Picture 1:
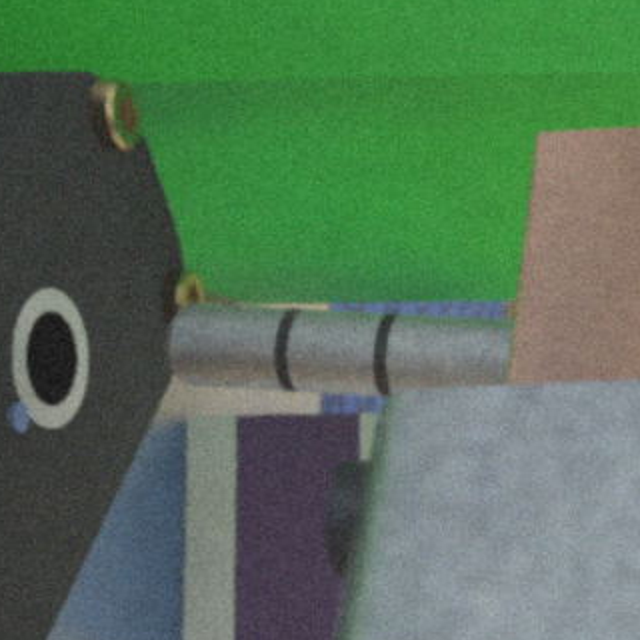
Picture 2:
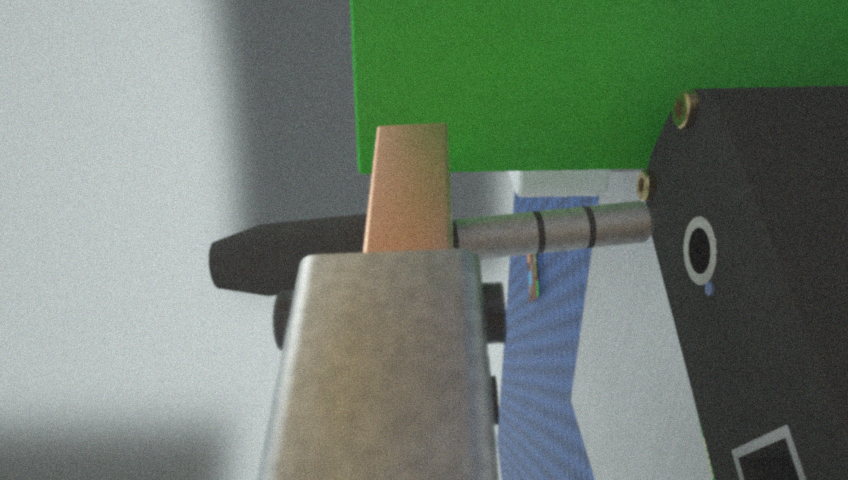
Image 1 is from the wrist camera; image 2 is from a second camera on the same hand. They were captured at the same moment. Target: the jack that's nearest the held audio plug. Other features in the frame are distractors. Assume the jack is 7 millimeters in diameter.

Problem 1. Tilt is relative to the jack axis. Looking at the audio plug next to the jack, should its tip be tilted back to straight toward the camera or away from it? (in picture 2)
Its tip should be tilted back toward the camera.
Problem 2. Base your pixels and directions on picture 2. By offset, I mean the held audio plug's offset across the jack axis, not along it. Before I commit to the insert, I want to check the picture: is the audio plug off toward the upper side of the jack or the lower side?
It's off toward the upper side in the picture.
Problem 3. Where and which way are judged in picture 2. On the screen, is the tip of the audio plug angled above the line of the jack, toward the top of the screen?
Yes
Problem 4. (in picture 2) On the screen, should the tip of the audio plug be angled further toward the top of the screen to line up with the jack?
No
